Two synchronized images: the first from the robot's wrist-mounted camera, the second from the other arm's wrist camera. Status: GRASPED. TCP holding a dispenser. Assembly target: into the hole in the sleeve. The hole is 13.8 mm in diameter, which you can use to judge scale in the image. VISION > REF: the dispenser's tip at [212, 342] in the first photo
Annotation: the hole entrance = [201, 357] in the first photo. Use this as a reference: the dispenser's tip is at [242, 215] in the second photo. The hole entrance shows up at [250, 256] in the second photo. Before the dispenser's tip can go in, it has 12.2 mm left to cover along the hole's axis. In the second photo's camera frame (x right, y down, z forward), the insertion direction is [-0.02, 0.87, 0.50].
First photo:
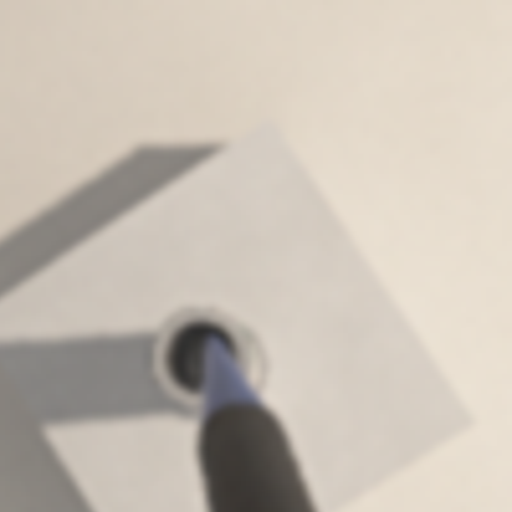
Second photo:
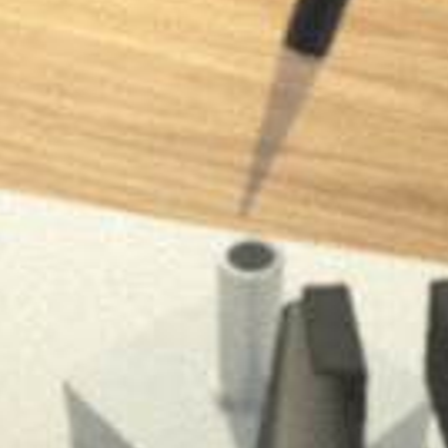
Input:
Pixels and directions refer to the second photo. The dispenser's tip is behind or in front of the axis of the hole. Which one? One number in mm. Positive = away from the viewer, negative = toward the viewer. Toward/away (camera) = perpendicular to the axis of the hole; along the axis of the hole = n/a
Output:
2
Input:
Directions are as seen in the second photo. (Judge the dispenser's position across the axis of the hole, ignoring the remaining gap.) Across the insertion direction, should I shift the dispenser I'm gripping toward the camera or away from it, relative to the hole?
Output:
I should shift it toward the camera.
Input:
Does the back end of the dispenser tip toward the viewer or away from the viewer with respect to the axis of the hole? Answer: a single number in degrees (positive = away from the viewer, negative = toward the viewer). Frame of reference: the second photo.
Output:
11.7
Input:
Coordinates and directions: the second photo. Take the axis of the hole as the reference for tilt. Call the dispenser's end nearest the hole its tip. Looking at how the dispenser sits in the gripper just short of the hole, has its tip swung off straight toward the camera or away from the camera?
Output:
Its tip has swung 11.7° toward the camera.
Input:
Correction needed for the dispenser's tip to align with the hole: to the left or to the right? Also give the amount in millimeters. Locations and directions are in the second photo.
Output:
right, 2 mm
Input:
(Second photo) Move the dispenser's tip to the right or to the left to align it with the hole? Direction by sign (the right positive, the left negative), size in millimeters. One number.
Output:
2
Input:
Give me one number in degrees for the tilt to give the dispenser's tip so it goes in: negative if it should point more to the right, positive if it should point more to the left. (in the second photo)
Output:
-17.8°
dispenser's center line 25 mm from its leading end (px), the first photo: [225, 386]
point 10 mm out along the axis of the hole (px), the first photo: [197, 354]
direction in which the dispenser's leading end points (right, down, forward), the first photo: [-0.03, -0.30, 0.95]
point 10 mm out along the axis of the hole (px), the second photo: [251, 228]
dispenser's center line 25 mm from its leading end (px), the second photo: [272, 134]
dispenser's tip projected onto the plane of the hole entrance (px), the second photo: [241, 250]
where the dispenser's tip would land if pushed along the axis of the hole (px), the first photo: [216, 346]
